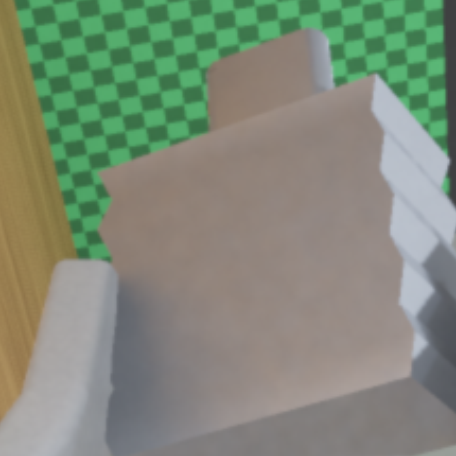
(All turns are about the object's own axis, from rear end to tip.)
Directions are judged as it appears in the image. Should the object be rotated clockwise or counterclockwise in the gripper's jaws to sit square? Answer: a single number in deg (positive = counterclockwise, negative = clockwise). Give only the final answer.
-27

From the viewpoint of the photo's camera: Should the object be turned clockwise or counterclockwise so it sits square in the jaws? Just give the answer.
clockwise

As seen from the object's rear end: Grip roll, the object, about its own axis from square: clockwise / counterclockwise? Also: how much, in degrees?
27° counterclockwise
